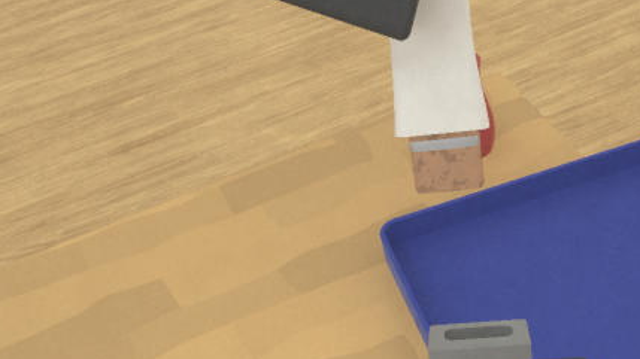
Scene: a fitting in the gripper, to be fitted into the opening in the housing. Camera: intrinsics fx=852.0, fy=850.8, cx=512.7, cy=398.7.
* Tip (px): (450, 187)
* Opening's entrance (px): (478, 332)
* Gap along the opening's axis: 19 mm
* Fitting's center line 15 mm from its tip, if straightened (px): (439, 56)
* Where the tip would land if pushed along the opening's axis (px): (462, 331)
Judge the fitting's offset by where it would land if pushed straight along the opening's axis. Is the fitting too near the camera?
No
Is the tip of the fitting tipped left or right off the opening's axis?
Right
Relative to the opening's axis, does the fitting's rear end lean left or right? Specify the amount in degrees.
Left, 2°
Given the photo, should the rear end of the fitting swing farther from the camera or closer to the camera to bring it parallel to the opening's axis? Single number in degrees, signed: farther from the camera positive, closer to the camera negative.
3
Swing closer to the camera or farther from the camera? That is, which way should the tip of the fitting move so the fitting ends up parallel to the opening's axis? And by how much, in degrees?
Closer, 3°
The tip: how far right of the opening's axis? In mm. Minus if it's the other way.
-2
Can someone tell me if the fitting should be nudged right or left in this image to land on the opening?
It should be nudged right.
